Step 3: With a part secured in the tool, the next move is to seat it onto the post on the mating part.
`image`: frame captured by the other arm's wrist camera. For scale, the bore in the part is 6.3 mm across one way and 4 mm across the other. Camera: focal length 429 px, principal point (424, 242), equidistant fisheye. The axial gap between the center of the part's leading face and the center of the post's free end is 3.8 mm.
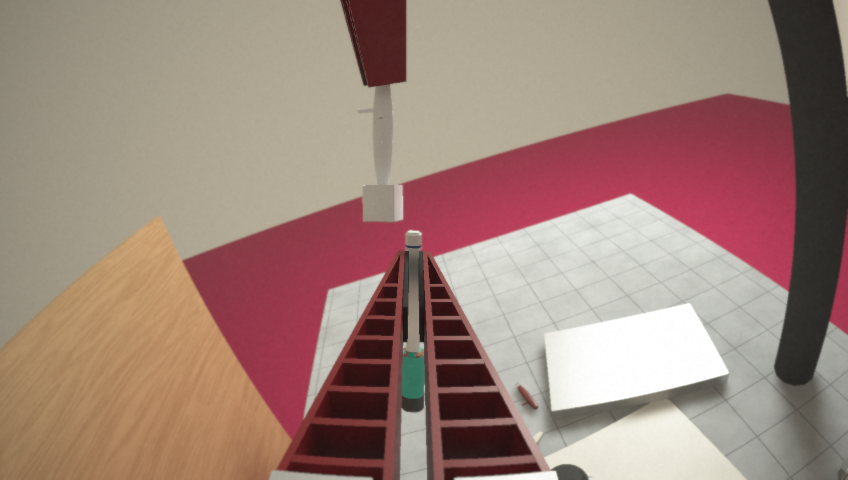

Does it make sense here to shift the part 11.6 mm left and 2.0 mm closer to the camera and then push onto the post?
No. That move goes the wrong way. Swing the part's rear end 16° closer to the camera, pivoting on its leading end. Turn it 14° counterclockwise, as seen from its rear end. Move the part 11.6 mm right and 2.0 mm closer to the camera. Then guide it straight on.
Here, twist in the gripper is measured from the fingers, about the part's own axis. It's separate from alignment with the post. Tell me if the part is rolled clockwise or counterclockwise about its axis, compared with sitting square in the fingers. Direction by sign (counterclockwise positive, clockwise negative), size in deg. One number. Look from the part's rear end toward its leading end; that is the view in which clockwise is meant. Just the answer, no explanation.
-32
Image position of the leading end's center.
(383, 220)
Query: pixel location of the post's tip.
(413, 231)
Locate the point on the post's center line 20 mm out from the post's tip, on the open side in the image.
(414, 181)
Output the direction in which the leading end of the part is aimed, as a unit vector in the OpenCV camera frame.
[0.00, 0.99, 0.14]
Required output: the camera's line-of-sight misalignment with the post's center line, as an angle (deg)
68°
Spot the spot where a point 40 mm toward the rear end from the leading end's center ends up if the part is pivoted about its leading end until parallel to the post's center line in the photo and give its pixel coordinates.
(382, 115)
